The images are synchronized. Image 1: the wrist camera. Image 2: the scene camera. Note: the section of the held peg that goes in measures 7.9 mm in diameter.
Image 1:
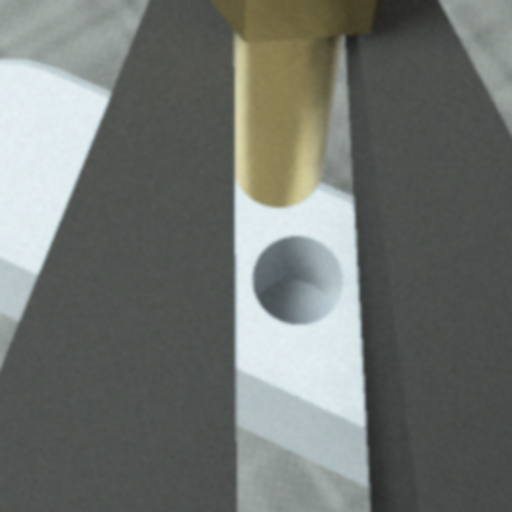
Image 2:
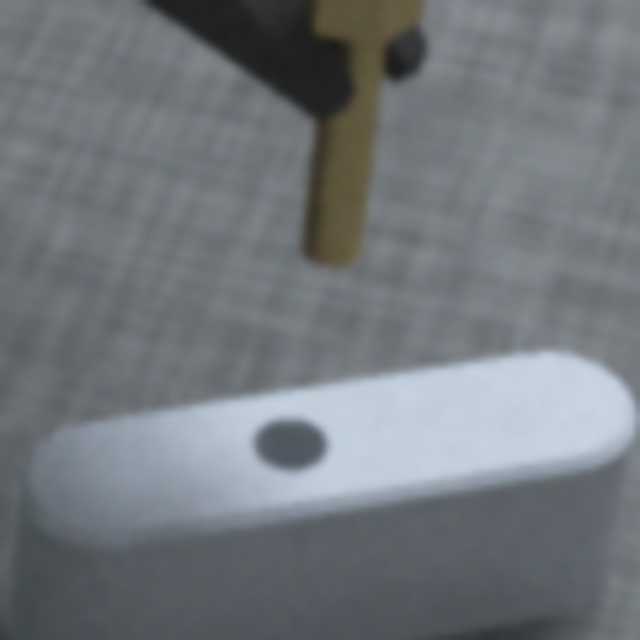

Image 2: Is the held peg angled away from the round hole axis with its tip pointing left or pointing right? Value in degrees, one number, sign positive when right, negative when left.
0
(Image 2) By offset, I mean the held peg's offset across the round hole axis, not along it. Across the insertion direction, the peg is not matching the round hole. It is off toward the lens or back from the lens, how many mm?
Back from the lens, 2.0 mm.
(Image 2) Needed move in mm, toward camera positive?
2.0 mm
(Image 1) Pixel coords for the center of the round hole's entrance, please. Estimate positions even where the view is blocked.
(297, 279)
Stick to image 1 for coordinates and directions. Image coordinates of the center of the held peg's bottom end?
(278, 168)
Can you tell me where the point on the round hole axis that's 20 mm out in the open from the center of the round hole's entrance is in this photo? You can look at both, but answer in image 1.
(305, 215)
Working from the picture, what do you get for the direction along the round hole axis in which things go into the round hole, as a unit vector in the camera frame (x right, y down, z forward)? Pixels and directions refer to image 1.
[0.00, 0.50, 0.86]
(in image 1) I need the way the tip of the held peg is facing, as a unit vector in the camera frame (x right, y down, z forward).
[0.00, 0.50, 0.86]
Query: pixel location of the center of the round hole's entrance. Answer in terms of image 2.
(290, 444)
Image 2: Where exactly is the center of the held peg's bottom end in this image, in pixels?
(330, 252)
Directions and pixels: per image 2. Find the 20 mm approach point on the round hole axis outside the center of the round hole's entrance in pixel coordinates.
(304, 328)
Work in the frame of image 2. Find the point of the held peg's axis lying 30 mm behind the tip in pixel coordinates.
(352, 67)
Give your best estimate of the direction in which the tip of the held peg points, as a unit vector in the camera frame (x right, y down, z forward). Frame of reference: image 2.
[-0.15, 0.83, 0.53]
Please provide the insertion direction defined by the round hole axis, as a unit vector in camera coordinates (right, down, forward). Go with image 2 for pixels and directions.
[-0.15, 0.83, 0.53]
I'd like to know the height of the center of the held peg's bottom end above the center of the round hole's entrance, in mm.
31.4 mm
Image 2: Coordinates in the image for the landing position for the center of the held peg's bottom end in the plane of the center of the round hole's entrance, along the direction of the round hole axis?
(309, 435)
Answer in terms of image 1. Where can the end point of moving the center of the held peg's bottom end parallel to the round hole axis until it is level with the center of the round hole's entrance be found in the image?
(269, 278)
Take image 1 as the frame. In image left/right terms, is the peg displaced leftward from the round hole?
Yes
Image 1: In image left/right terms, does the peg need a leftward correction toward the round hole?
No
